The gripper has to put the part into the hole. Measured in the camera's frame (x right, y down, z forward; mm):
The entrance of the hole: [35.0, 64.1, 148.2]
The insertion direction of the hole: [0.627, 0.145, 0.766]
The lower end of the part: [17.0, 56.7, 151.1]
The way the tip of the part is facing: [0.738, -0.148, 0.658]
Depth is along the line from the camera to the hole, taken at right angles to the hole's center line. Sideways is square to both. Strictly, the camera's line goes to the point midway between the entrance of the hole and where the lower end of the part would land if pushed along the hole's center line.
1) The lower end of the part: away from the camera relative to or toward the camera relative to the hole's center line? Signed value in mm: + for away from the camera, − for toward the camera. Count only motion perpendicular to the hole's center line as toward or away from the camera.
11

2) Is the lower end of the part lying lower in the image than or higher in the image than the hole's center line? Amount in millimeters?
13 mm higher

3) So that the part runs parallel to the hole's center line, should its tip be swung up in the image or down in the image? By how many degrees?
10.4 degrees down

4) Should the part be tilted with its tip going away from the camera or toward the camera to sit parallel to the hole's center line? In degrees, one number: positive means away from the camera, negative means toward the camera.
16.1
